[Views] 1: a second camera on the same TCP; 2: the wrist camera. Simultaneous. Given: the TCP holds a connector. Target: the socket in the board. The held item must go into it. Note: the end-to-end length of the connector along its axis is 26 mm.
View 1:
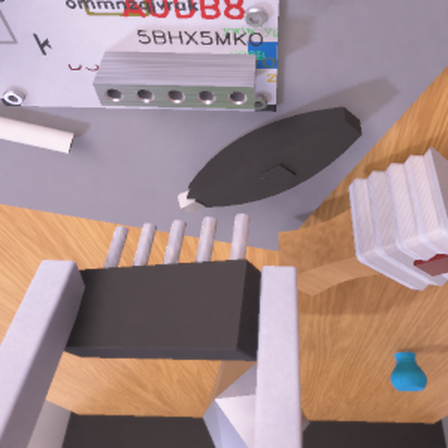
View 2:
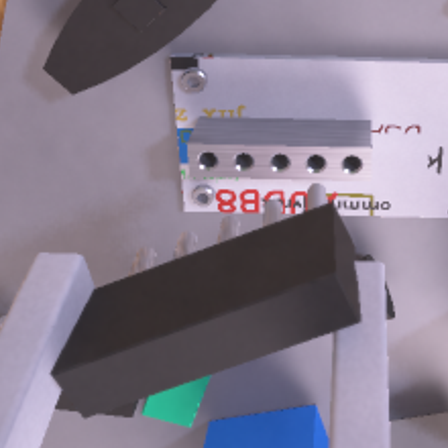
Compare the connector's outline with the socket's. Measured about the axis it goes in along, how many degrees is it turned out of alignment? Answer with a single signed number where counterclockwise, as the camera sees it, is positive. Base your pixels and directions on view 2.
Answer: +23 degrees
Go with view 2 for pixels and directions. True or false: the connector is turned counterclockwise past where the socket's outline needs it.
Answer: True
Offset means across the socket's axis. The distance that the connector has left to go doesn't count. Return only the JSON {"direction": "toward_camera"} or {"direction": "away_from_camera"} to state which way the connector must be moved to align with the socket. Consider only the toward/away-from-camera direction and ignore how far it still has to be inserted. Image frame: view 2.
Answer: {"direction": "away_from_camera"}
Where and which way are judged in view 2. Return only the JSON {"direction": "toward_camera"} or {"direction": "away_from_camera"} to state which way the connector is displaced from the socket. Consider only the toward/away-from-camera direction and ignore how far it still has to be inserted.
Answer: {"direction": "toward_camera"}
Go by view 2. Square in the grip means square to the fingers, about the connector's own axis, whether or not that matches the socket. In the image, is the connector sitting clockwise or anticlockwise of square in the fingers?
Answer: anticlockwise
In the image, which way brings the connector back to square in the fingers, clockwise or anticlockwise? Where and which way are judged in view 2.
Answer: clockwise
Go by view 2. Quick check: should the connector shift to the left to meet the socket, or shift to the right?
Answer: It should shift to the right.
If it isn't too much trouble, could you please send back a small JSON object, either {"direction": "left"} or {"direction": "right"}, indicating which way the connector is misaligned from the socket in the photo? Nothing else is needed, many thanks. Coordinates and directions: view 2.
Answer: {"direction": "left"}
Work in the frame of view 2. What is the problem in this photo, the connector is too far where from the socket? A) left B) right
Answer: A
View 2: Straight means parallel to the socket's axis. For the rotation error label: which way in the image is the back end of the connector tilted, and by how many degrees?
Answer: Right, 3°
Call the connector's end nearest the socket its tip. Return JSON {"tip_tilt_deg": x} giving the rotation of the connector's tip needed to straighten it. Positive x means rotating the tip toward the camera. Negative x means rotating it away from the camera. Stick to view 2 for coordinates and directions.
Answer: {"tip_tilt_deg": 3}
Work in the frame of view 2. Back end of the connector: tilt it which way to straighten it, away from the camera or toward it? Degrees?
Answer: Away from the camera, 3°
